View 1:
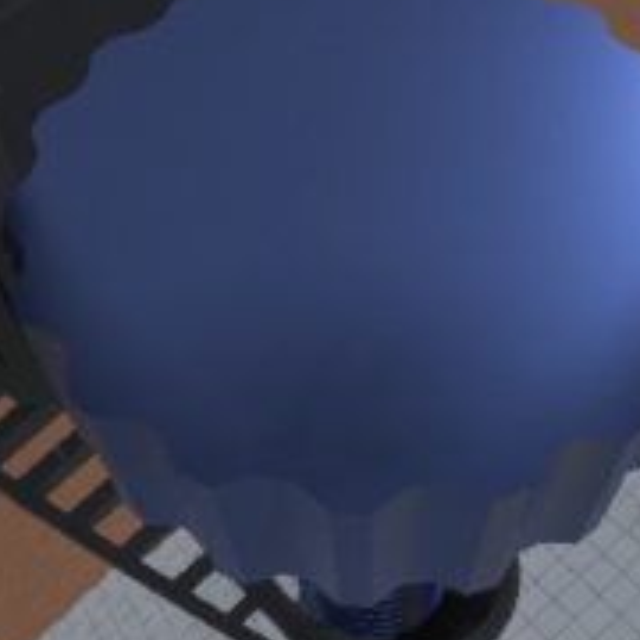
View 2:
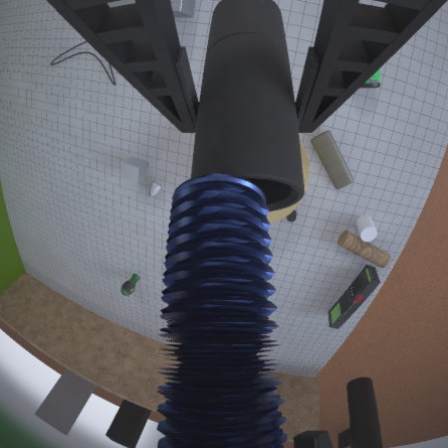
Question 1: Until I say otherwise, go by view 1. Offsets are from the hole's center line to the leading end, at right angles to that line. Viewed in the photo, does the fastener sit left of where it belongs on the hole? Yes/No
Yes
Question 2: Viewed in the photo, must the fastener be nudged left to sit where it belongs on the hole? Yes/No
No
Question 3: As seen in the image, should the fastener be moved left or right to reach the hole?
Right
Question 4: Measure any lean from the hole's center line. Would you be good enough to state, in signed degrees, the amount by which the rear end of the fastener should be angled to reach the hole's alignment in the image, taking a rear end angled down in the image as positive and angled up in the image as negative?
+12°
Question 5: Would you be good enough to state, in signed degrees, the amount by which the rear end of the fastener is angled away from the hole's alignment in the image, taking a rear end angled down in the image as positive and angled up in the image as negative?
-12°
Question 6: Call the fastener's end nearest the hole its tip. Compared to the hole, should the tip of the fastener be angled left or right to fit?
Left.
